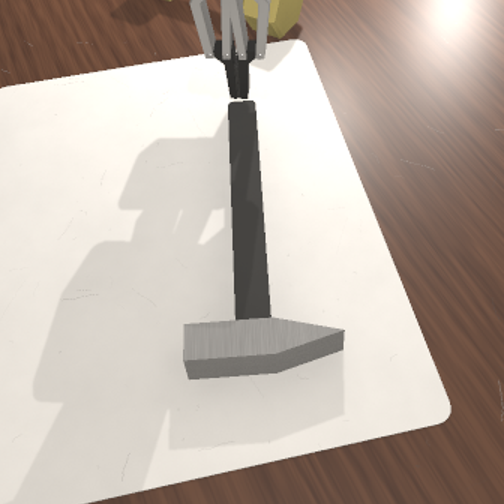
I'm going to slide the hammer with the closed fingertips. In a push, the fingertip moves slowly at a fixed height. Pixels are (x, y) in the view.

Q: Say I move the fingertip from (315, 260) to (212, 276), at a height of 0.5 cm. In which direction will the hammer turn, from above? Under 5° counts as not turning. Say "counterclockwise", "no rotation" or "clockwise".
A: counterclockwise
